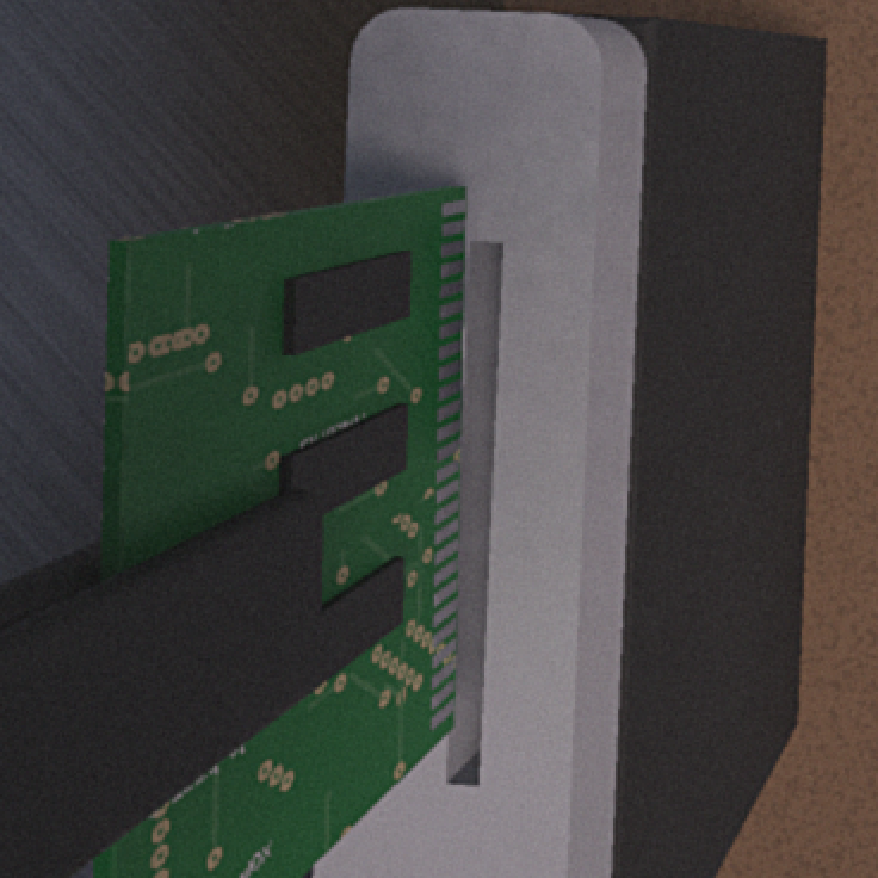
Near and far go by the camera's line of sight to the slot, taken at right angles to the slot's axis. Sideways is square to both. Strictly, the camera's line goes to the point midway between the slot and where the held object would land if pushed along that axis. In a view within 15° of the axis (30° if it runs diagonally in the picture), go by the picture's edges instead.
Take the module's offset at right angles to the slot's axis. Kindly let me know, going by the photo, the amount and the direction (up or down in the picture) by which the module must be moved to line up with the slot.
Down, 6.2 mm

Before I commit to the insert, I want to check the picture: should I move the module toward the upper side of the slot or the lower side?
Move it toward the lower side in the picture.

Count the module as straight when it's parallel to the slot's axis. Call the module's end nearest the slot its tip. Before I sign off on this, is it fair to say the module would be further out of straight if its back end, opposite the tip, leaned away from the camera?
No

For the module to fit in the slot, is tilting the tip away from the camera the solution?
No
